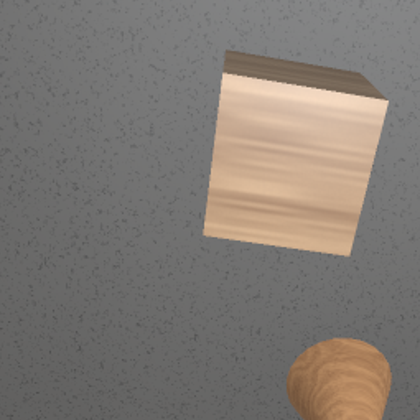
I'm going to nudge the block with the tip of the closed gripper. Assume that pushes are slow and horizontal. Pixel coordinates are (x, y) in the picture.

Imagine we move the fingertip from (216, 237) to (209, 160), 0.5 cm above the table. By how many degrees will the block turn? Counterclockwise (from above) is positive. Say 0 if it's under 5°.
-28
